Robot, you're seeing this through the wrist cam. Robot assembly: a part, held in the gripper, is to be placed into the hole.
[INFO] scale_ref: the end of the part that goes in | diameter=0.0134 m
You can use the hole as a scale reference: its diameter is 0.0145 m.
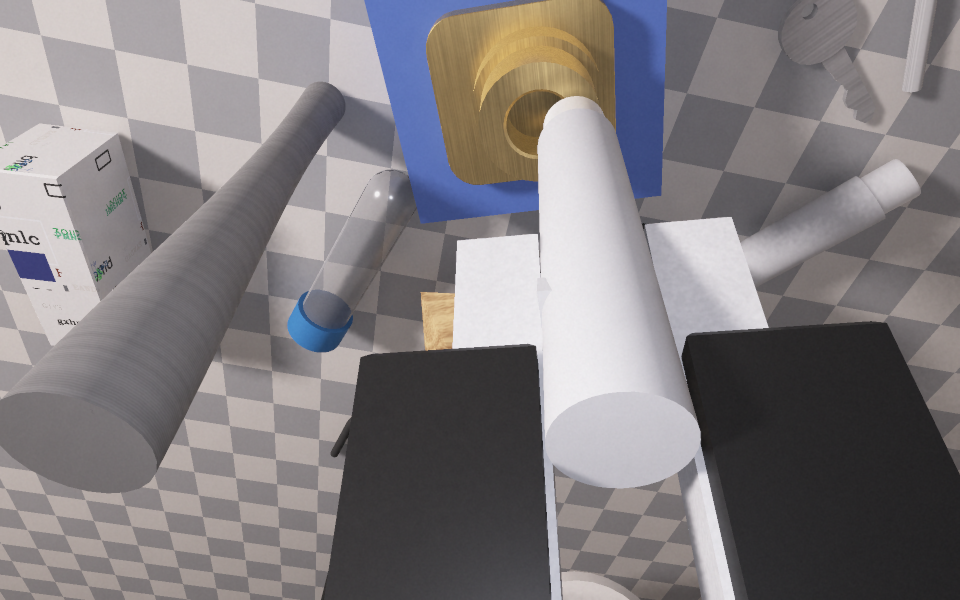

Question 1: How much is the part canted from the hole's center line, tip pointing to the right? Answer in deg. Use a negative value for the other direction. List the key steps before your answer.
Tip at (574, 125)
50 mm back along its center line: (593, 255)
If it were straight, that would be at (599, 251)
The difference has a component of 6.8 px to the left
At about 6.74 px/mm, that's 6.8 / 6.74 = 1.0 mm
Its back end leans asin(1.0 / 50) = 1° that way, so its tip points to the right
Final answer: +1
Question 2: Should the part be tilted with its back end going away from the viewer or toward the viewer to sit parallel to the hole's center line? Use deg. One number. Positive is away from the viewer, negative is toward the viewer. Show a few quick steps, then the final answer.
If it were straight, the part would be seen about 22° from end-on
It's seen about 23° from end-on
Its back end leans 23 - 22 = 1° away from the viewer, so its tip points toward the viewer
Final answer: -1
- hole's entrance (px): (539, 125)
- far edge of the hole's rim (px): (544, 155)
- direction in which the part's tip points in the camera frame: [0.07, -0.62, 0.78]
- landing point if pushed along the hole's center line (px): (573, 125)
